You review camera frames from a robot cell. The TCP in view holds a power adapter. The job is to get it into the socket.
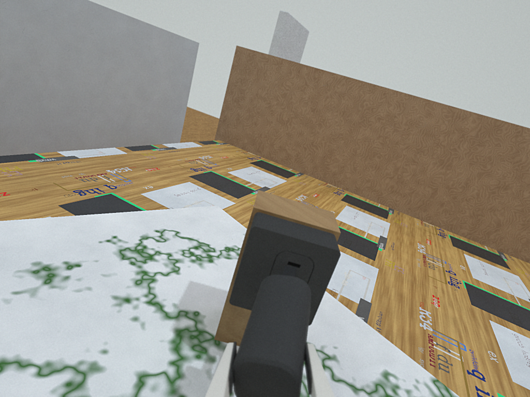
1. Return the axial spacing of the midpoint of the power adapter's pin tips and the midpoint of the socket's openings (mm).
2.2 mm

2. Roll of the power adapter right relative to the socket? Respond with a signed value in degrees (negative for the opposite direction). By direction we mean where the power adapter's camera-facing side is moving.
-16

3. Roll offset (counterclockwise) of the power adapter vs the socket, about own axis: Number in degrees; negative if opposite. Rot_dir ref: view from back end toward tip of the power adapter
+16

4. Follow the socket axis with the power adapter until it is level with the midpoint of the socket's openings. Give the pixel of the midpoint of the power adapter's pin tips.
(290, 274)

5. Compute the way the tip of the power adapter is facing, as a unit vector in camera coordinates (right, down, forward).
[0.20, -0.42, 0.88]

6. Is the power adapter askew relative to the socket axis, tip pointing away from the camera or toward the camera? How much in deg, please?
toward, 6°

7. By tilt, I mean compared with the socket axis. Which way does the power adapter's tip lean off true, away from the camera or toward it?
Toward

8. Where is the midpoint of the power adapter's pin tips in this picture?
(290, 276)

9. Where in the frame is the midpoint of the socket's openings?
(290, 274)

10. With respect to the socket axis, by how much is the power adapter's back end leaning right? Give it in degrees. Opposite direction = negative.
-9

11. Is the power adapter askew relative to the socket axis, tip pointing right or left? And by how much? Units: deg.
right, 9°

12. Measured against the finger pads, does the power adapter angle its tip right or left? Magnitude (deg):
right, 11°

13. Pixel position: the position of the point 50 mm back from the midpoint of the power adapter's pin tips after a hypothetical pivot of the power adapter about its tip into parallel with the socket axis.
(291, 348)

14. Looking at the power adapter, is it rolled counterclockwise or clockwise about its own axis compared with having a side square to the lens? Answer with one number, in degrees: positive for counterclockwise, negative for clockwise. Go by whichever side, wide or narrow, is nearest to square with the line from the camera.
+9
